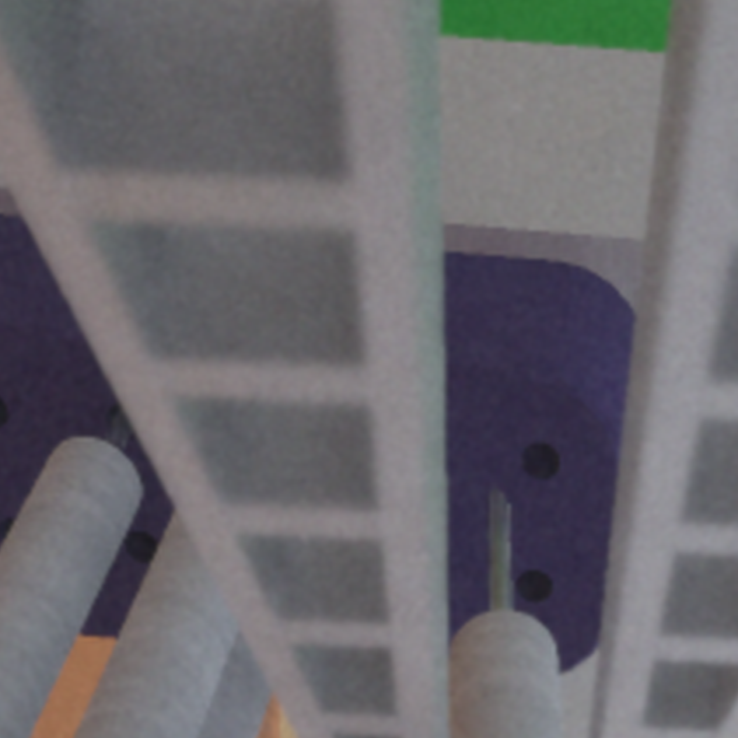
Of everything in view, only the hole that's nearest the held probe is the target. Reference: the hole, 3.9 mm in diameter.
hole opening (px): (540, 461)
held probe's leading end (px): (496, 488)
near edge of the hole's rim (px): (545, 443)
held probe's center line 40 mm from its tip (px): (504, 712)
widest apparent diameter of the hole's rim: 40 px
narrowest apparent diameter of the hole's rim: 36 px
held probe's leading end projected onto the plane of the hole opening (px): (504, 458)
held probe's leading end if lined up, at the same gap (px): (533, 491)
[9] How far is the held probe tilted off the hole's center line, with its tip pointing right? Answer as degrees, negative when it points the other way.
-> -8
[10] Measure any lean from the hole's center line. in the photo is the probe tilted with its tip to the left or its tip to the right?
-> left
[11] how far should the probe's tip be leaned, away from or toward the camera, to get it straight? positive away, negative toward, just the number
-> -7°
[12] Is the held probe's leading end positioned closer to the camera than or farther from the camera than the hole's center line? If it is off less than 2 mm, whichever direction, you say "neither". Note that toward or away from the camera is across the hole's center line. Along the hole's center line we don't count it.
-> neither
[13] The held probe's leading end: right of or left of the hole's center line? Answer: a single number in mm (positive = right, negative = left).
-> -3.6
